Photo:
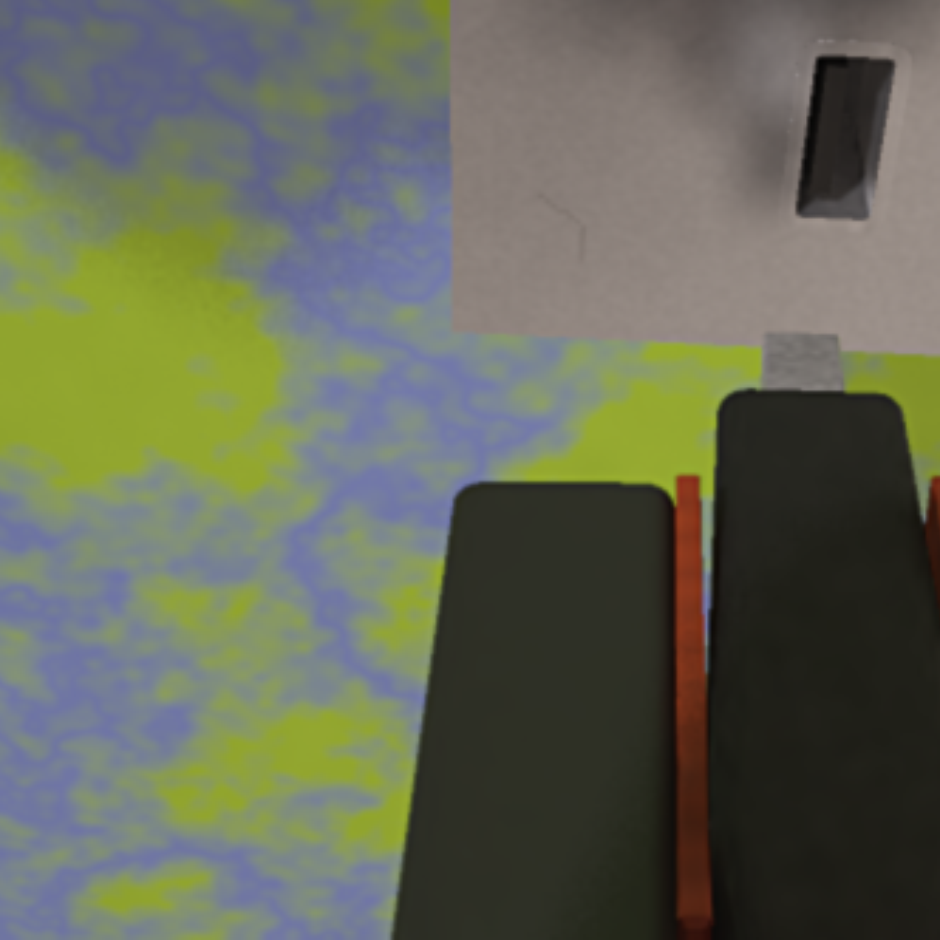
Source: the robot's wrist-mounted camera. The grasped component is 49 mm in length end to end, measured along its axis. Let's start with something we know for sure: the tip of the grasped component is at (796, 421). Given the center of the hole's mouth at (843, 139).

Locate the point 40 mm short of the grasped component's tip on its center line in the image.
(827, 906)
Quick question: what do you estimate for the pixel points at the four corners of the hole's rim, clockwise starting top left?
(815, 53), (896, 58), (869, 220), (794, 216)
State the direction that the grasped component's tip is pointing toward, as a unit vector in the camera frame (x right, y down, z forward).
[-0.02, -0.36, 0.93]
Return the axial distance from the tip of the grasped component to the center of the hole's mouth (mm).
13.0 mm
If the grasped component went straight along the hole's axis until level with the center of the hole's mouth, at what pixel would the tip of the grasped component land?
(786, 281)
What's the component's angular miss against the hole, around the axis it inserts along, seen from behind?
3 degrees counterclockwise
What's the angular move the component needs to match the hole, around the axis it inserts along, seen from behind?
3 degrees clockwise
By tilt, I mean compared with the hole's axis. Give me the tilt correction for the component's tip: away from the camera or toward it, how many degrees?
Toward the camera, 16°
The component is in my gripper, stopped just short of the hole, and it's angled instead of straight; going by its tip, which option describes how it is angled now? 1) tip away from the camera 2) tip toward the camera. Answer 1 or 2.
1
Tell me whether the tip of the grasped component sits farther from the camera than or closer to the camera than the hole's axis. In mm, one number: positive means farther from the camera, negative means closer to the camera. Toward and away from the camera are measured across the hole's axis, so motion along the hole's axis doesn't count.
11.0
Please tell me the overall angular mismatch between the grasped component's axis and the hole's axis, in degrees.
16°
